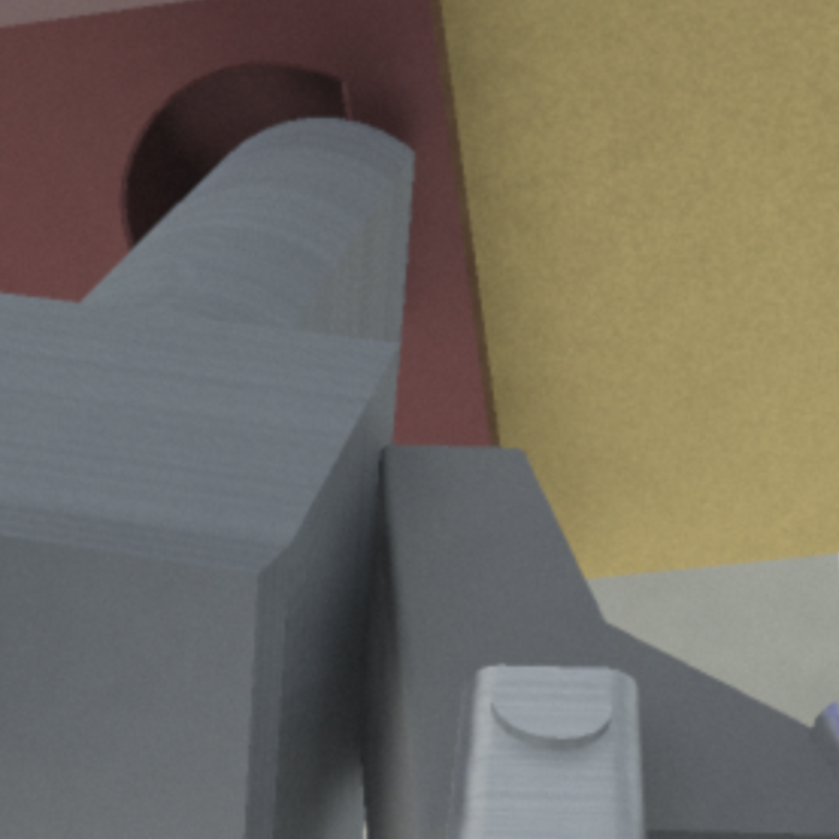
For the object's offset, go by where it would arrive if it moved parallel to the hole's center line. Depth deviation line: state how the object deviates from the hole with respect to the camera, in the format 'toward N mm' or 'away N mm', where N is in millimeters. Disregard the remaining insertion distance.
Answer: away 2 mm
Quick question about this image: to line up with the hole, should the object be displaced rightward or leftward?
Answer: It should be displaced leftward.
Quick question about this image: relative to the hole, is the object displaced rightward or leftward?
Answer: It's displaced rightward.
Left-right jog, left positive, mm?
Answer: 5 mm
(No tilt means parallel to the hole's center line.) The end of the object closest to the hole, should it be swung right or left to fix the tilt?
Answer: It should be swung left.
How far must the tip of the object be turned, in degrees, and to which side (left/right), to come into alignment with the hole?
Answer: 10 degrees, left
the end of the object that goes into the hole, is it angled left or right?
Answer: right
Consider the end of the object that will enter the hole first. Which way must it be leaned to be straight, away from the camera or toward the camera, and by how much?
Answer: Toward the camera, 4°
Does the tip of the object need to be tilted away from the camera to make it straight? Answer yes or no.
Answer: no
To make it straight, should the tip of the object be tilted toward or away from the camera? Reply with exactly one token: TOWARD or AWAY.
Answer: TOWARD
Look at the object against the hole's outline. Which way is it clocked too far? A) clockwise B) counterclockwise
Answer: A
